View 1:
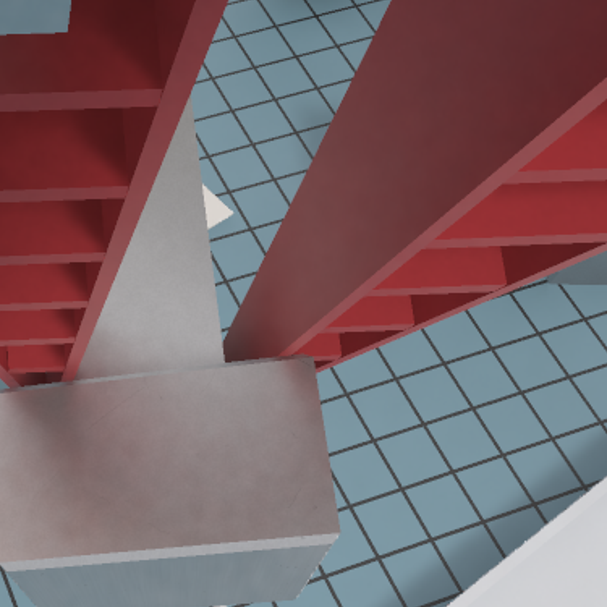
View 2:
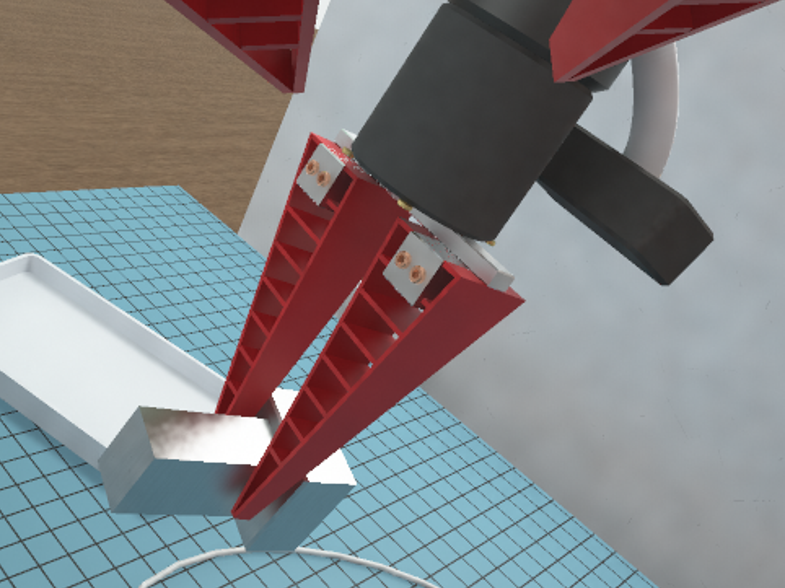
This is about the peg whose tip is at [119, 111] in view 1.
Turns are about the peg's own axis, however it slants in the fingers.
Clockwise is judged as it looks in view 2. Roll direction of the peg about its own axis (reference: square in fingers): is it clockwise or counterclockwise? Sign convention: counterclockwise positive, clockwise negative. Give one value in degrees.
-11
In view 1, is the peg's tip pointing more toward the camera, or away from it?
away
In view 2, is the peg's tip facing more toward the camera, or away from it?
toward
